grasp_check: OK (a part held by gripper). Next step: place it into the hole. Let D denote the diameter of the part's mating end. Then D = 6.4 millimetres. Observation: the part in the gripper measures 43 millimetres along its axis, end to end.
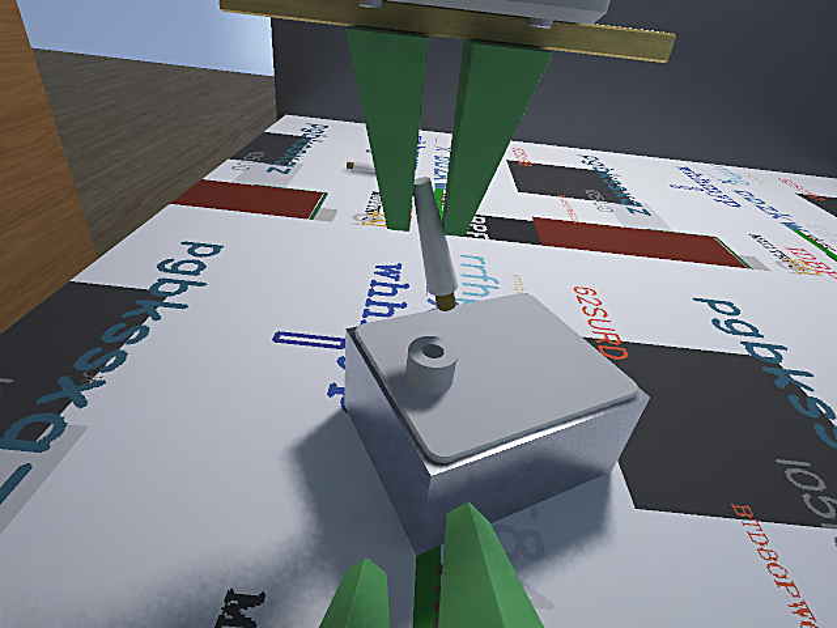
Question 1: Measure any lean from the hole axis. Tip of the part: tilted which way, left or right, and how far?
17° to the right
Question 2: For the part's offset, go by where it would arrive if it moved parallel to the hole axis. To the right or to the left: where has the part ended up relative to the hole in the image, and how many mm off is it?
To the right, 2 mm
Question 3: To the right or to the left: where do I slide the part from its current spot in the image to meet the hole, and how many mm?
To the left, 2 mm
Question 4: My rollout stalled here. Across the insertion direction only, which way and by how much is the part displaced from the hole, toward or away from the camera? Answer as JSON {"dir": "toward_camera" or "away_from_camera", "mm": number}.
{"dir": "away_from_camera", "mm": 16}
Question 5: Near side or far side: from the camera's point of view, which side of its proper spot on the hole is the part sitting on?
Far side
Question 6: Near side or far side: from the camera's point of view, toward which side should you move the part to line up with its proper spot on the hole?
Near side
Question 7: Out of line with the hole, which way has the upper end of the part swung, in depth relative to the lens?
Toward the lens
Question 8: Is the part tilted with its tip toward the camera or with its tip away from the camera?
It's tilted 3° with its tip away from the camera.
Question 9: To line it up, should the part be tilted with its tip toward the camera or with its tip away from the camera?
Tilt it 3° with its tip toward the camera.
